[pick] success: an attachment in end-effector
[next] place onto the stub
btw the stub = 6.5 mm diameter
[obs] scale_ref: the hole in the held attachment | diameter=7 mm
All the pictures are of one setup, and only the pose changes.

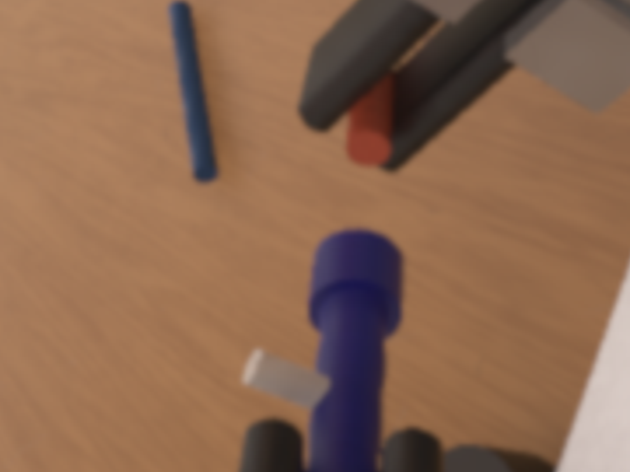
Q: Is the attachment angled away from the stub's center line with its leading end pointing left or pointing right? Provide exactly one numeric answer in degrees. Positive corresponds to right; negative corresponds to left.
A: 0
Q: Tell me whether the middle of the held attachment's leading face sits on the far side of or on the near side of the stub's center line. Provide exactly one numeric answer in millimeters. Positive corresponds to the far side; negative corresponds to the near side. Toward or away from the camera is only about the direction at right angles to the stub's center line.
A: 0.0
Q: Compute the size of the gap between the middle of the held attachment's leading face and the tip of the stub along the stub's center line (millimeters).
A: 23.9 mm

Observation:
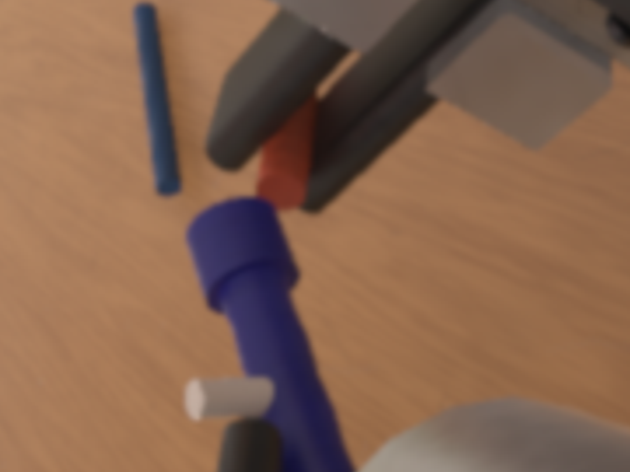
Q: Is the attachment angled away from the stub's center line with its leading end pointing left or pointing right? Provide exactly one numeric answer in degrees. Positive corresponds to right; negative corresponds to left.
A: -25
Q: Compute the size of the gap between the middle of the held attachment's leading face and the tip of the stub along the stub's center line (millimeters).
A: 6.5 mm

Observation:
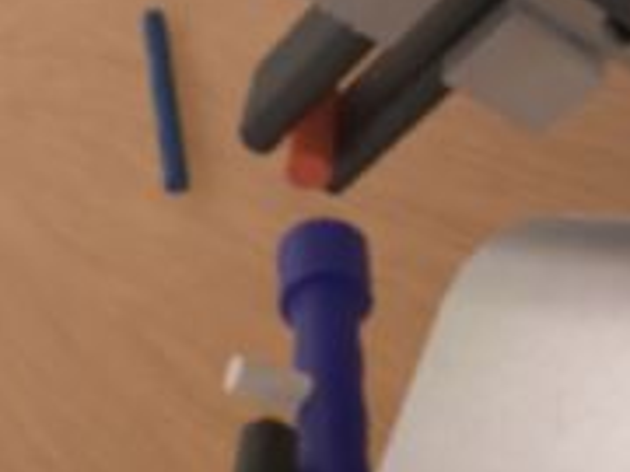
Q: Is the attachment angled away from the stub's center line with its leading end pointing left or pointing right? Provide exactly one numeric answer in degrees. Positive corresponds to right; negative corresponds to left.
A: -7
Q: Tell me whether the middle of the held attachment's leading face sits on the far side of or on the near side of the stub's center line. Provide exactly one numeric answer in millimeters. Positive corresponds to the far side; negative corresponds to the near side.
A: -3.3
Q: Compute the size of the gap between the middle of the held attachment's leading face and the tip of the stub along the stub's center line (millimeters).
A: 19.1 mm

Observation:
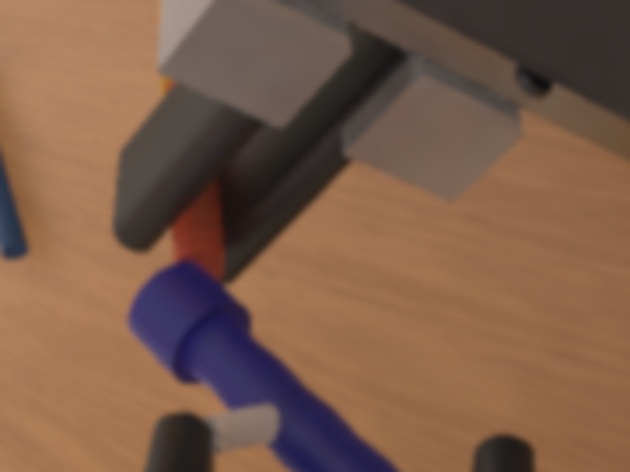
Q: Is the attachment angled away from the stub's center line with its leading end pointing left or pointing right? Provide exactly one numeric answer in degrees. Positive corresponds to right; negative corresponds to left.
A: -33
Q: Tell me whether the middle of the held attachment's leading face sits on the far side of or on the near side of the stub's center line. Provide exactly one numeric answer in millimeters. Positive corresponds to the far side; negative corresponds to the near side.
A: +1.0
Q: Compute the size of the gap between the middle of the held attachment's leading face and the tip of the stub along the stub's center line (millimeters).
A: 4.0 mm

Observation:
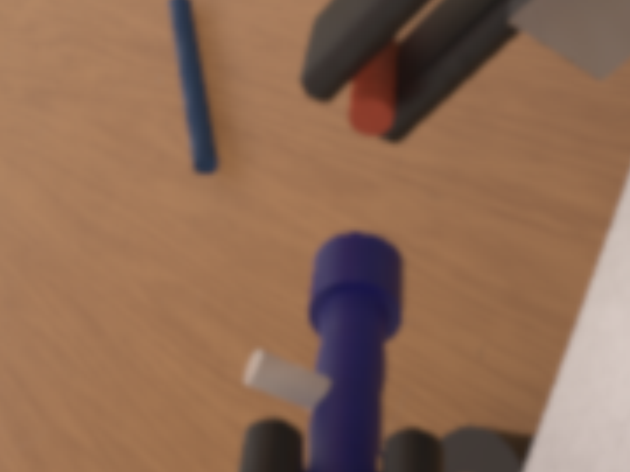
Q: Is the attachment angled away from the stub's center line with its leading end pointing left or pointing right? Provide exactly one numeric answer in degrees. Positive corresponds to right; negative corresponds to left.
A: 0
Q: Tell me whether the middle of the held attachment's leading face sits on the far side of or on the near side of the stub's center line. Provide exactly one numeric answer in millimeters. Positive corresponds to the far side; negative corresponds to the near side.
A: +5.2
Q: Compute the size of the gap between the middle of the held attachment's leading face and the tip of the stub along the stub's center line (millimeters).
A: 25.6 mm

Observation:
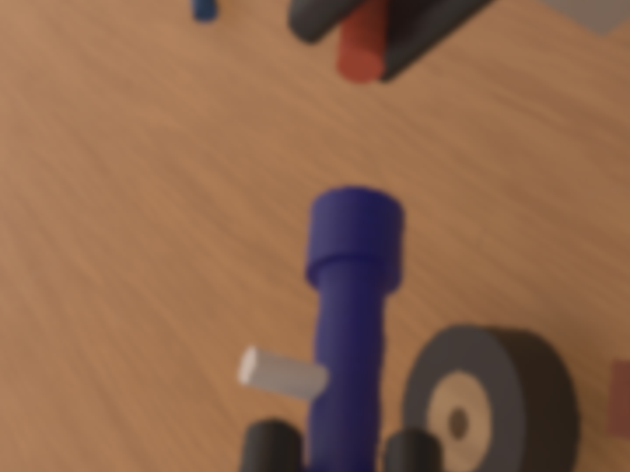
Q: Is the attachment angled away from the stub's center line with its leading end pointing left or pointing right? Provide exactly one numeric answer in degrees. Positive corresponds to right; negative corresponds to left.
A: -1
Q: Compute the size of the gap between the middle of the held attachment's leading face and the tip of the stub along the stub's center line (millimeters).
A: 25.6 mm

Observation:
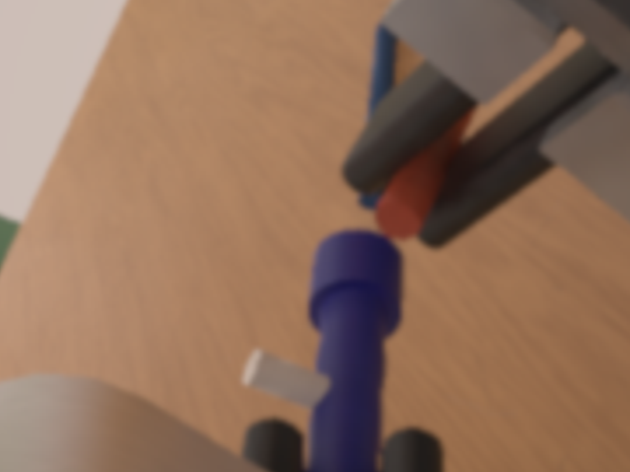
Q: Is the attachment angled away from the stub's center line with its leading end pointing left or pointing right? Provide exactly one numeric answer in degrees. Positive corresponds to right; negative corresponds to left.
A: -15
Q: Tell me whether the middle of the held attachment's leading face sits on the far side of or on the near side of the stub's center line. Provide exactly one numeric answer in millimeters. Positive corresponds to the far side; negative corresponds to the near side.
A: +0.8
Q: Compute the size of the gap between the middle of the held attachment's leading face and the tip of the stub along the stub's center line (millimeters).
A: 9.2 mm

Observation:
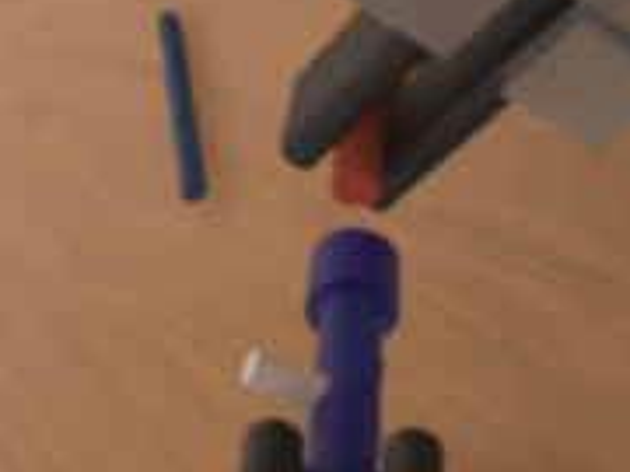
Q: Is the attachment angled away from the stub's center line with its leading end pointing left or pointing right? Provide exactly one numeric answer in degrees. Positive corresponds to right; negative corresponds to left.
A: -1
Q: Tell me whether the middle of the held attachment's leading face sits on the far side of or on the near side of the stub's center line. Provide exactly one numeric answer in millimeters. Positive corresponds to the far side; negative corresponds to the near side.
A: +3.3
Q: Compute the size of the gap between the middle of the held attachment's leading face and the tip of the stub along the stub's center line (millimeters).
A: 10.3 mm
